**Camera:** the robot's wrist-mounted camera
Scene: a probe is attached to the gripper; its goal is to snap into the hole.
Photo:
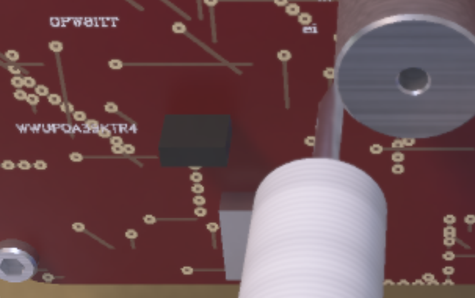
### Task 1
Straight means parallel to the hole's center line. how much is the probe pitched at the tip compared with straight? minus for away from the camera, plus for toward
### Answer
-2°

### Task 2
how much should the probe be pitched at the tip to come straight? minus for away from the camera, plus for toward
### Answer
+2°

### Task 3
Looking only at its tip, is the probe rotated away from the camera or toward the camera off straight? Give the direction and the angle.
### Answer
Away from the camera, 2°

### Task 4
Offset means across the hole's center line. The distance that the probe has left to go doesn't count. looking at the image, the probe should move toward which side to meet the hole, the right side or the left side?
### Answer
the right side

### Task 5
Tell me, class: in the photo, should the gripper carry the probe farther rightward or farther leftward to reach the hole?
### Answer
It should carry it farther rightward.

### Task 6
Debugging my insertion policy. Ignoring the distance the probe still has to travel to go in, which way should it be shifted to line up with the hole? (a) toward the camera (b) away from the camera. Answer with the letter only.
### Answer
b

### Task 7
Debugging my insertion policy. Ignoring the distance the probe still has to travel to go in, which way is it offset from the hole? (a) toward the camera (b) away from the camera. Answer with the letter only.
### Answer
a

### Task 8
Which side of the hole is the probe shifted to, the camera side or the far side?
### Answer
The camera side, 2.5 mm.
